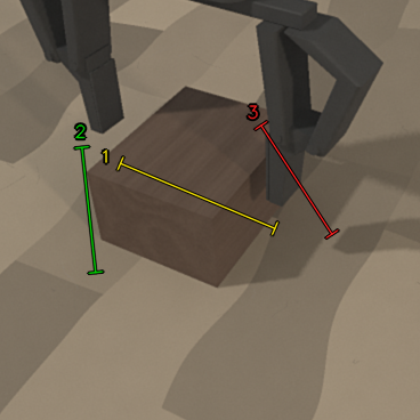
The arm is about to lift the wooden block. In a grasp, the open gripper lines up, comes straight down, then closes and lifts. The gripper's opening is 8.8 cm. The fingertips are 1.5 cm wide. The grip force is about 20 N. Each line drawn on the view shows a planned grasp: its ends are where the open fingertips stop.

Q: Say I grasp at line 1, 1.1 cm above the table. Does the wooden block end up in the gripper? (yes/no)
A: yes
